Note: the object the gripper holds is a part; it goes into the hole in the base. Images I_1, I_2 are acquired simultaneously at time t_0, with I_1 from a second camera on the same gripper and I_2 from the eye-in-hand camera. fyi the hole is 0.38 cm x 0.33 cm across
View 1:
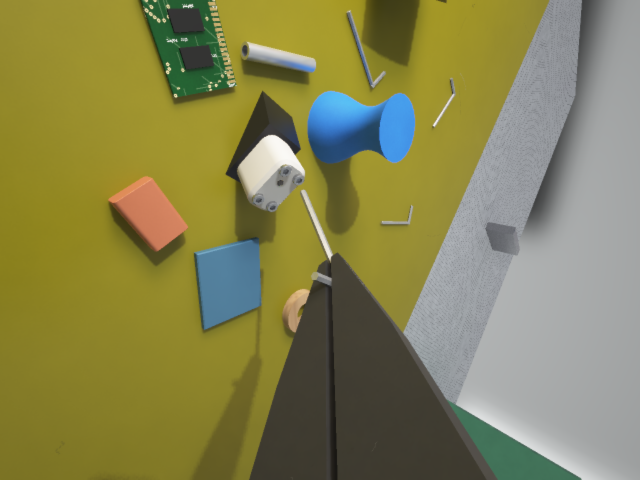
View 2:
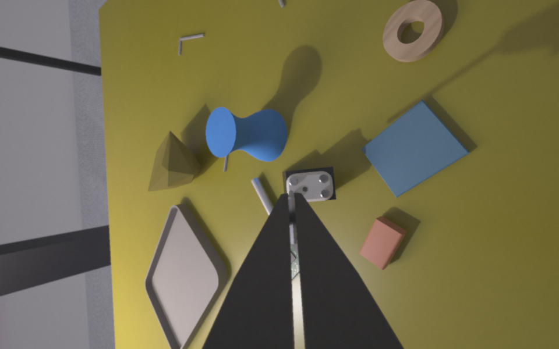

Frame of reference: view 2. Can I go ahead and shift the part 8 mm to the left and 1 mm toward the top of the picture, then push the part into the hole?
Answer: Not yet. That move goes the wrong way. Swing the part's tail end 6° to the left, pivoting on its tip. Twist it 2° anticlockwise, as seen from its tail end. Move the part 8 mm to the right and 1 mm toward the top of the picture. Then guide it straight in.
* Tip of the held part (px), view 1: [302, 191]
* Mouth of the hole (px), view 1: [280, 183]
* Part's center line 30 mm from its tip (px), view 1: [323, 242]
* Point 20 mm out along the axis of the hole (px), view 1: [294, 209]
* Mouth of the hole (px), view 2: [304, 189]
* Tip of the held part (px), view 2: [291, 192]
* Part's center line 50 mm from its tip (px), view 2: [291, 200]
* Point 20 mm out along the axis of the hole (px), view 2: [303, 191]
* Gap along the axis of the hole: 16 mm
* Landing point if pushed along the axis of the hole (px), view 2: [293, 190]
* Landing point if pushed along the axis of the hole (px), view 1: [290, 172]
